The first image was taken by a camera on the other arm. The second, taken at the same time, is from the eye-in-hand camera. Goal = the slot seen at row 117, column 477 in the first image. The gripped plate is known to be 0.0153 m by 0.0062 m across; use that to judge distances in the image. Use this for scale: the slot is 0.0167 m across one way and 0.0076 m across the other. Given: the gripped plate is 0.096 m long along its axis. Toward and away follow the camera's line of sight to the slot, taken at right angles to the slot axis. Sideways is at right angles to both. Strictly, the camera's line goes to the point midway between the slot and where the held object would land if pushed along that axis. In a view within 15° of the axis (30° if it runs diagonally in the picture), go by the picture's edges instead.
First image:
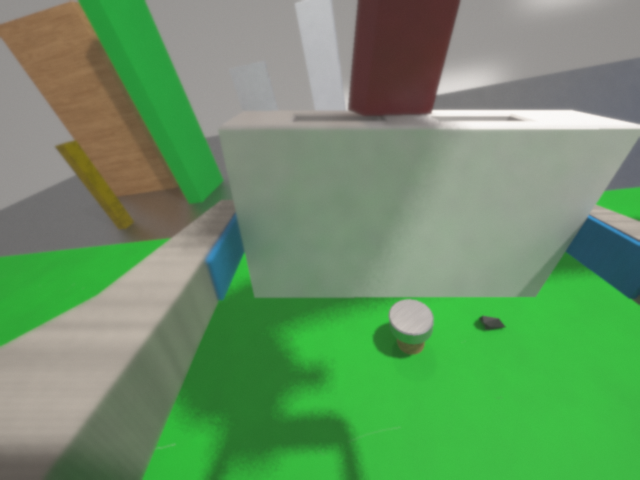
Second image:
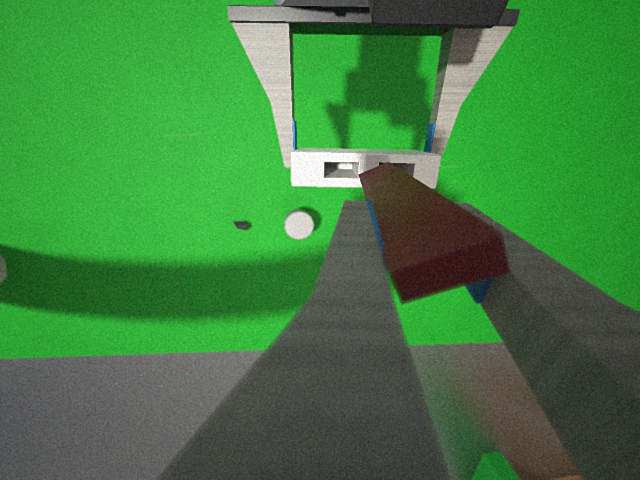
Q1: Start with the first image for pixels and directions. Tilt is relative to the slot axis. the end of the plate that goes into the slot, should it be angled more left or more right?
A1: right
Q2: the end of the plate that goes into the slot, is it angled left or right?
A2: left
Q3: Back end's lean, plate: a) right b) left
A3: a
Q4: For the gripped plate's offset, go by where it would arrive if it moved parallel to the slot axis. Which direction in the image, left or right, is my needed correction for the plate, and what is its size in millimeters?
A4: Right, 15.9 mm
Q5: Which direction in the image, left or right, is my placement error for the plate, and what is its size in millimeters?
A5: Left, 15.9 mm
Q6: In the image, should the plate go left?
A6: No
